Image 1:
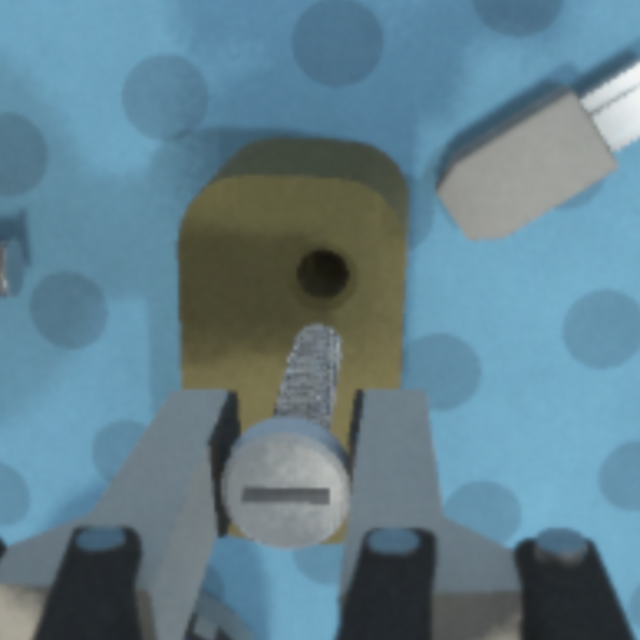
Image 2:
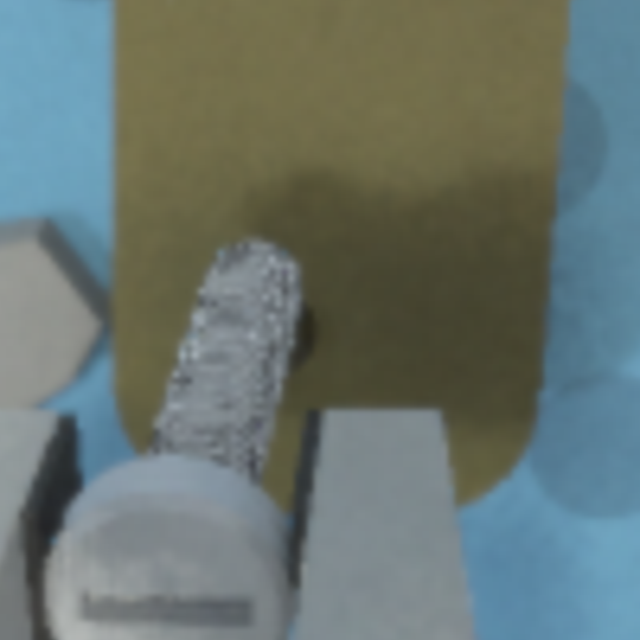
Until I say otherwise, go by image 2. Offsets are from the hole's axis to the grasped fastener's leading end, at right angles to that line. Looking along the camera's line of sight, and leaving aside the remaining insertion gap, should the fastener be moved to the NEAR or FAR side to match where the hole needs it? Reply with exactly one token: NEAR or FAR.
FAR
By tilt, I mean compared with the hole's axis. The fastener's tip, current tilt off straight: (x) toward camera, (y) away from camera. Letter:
x
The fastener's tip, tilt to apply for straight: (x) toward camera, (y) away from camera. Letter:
y
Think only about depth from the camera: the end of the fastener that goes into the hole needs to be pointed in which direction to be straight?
Away from the camera
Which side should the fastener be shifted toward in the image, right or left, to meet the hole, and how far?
Right, 2 mm
